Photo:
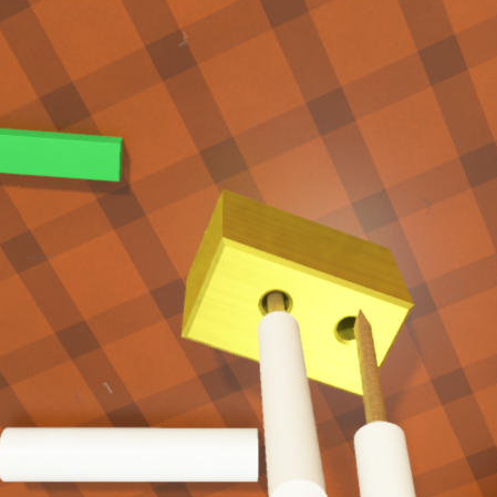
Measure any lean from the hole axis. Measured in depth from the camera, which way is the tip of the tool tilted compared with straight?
Toward the camera

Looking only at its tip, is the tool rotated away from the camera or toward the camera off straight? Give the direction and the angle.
Toward the camera, 14°

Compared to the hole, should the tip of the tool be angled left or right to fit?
Left.

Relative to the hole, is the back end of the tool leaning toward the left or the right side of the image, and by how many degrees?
Toward the left side, 6 degrees

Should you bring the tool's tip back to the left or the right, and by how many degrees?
The left, 6°

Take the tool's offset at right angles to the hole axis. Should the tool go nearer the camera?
No

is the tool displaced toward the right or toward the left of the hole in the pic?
toward the right

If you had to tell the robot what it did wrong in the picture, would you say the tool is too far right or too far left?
I'd say it's too far right.

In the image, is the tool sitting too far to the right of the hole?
Yes
